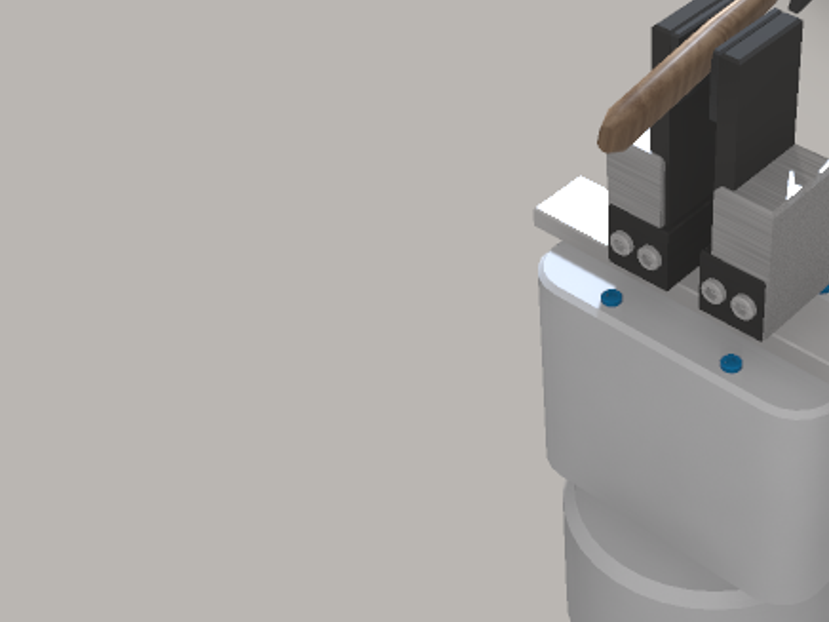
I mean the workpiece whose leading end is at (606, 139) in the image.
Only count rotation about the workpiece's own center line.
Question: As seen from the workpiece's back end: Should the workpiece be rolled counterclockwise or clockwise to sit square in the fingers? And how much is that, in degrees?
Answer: Clockwise, 10°

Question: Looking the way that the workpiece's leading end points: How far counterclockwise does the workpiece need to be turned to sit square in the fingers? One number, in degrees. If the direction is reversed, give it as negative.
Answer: -10

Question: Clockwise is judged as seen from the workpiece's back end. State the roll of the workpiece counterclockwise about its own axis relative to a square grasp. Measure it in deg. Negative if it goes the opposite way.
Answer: +10
